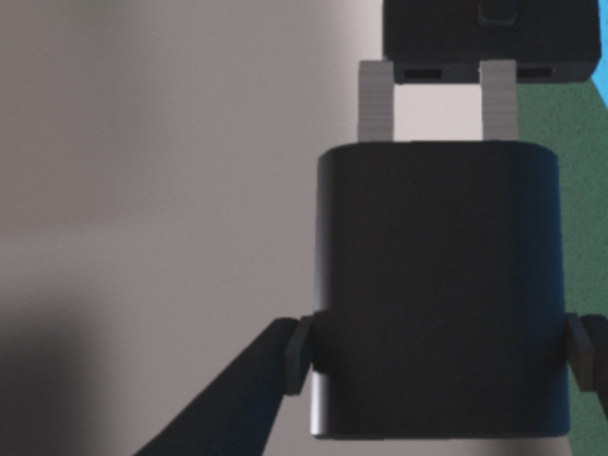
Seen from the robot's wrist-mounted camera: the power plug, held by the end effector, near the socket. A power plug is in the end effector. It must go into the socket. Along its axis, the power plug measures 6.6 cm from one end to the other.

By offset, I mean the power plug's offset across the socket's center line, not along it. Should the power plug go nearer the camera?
No
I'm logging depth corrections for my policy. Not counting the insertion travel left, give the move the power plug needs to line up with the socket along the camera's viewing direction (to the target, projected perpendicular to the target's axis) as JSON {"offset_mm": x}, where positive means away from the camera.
{"offset_mm": 11.4}
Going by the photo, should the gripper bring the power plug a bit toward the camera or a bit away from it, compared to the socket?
A bit away from the camera, 11.4 mm.
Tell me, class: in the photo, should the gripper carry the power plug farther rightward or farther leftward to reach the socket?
It should carry it farther rightward.
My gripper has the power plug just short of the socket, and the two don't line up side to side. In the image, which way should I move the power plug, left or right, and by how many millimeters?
Right, 7.9 mm
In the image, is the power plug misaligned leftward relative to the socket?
Yes
